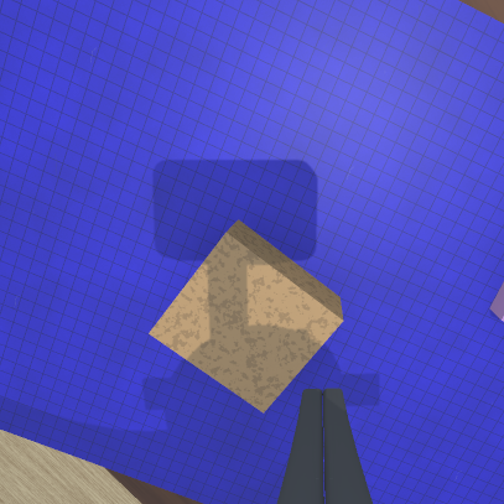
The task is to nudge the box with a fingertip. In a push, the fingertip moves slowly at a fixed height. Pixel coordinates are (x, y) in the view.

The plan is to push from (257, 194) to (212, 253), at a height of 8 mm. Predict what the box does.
It slides, and turns counterclockwise by about 25° (seen from above).
